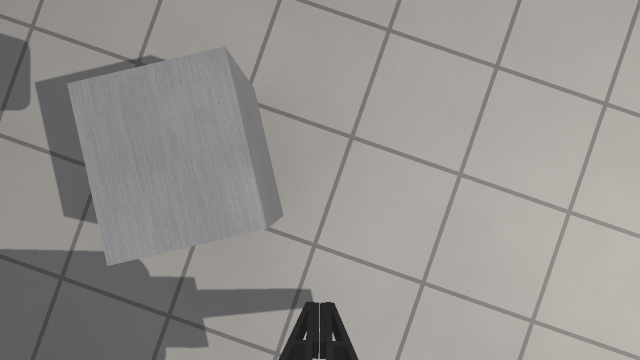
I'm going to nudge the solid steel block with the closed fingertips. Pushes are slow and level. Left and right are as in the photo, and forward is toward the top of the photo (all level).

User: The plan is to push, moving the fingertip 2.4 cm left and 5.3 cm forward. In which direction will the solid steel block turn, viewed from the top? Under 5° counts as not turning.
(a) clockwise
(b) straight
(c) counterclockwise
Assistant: c
